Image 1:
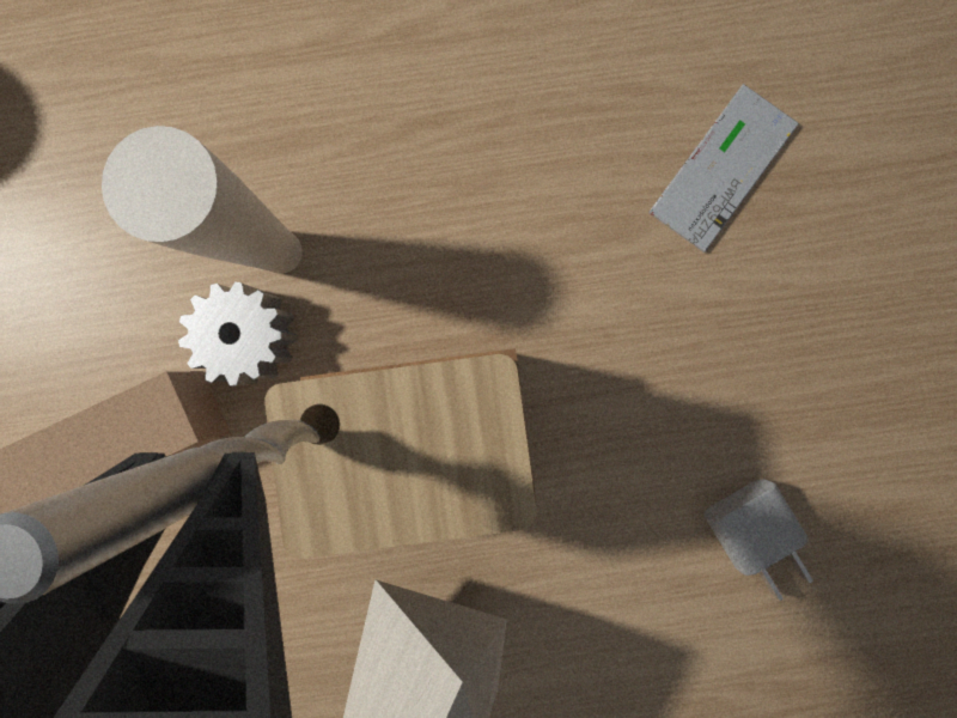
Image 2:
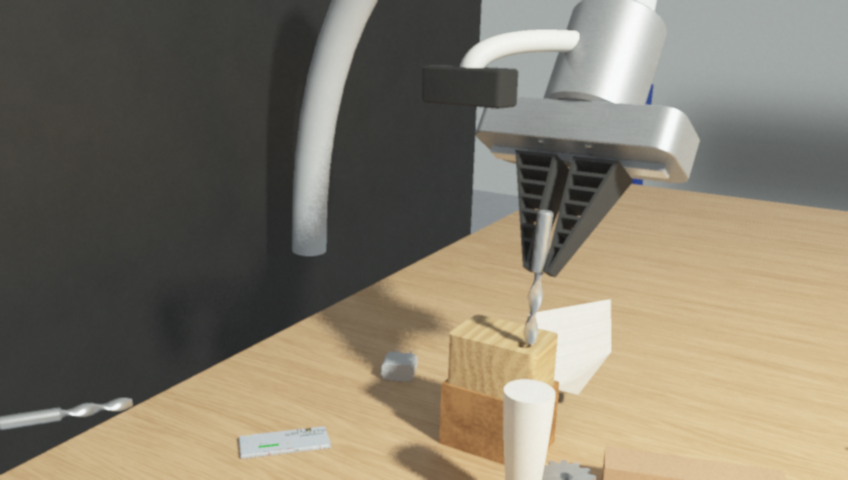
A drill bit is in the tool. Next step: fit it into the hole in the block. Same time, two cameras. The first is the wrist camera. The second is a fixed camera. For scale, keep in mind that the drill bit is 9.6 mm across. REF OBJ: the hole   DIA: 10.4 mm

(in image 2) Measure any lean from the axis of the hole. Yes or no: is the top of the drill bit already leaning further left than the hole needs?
no

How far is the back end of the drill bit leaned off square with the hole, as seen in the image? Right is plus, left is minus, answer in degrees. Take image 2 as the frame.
2.8°

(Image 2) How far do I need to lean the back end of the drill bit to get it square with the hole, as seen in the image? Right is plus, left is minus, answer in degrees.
-2.8°

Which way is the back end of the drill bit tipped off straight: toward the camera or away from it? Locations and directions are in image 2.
The back end is tipped away from the camera.

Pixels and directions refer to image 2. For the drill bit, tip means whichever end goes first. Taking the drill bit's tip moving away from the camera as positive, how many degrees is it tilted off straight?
-1.6°

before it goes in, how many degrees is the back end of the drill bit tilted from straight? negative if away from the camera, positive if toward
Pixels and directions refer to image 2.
-1.6°

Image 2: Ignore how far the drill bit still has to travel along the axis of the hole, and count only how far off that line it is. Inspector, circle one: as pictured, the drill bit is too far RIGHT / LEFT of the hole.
Right
